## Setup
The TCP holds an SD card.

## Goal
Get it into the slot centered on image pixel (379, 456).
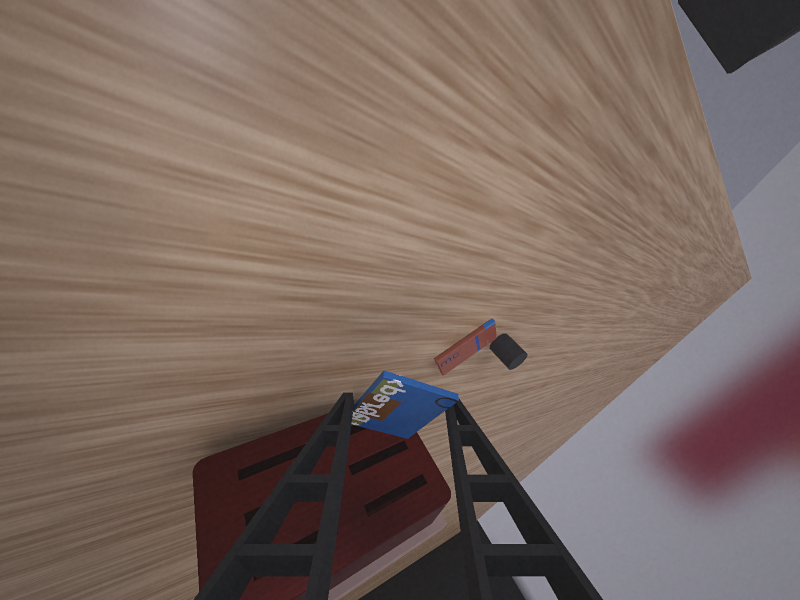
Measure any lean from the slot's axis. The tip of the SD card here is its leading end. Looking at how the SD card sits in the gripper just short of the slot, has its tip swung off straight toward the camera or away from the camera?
Its tip has swung 3° away from the camera.
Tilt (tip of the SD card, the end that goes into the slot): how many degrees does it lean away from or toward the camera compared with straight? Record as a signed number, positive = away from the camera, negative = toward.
3°
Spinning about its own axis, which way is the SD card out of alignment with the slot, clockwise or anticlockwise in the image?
It's out clockwise.
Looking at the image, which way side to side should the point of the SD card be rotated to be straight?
Right
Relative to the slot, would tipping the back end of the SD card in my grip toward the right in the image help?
No
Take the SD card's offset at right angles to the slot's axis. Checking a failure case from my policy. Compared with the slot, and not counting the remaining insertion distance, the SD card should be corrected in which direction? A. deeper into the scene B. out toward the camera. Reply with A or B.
A
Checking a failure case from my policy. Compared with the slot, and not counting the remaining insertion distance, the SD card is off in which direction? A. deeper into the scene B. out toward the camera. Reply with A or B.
B
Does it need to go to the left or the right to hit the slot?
right
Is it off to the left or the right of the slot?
left
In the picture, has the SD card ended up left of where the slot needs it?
Yes
